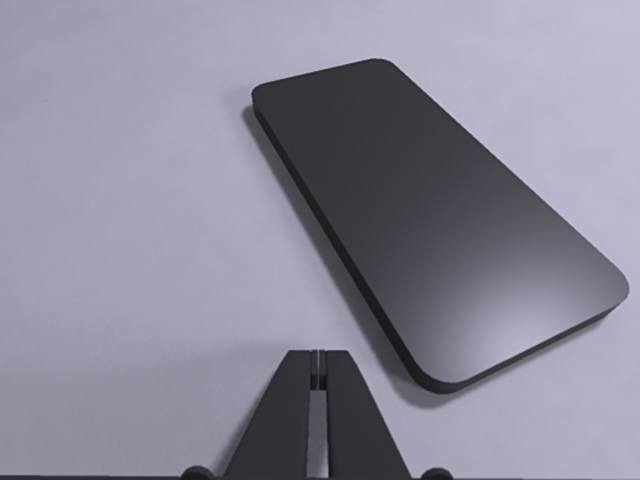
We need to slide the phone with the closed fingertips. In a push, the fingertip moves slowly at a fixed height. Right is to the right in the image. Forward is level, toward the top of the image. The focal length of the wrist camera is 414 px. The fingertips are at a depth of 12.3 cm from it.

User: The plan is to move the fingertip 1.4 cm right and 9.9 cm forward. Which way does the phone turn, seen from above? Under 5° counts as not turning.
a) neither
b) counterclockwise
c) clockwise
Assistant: c
